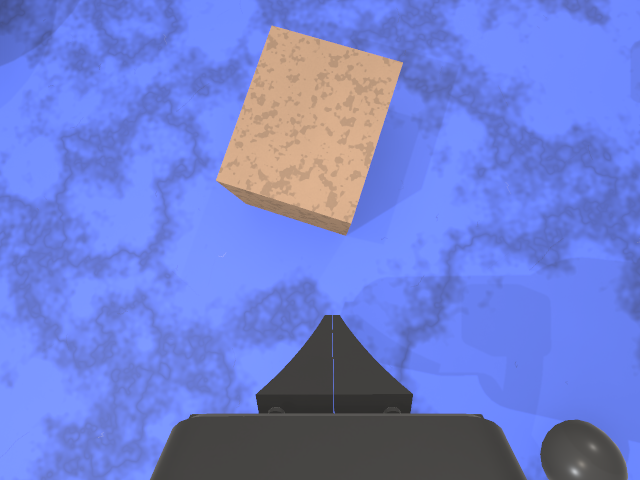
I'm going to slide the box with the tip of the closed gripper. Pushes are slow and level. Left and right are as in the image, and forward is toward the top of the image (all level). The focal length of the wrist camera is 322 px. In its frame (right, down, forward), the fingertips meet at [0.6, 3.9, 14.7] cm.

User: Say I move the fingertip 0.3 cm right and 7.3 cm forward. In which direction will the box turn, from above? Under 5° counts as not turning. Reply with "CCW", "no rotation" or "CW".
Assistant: CCW

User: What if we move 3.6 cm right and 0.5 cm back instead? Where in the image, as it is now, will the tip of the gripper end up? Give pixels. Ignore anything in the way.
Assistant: [412, 339]

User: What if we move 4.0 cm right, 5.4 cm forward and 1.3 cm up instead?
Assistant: [426, 203]

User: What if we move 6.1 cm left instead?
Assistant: [199, 326]

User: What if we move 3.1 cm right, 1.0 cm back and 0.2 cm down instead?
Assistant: [399, 347]

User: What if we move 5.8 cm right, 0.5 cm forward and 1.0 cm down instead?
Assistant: [452, 312]
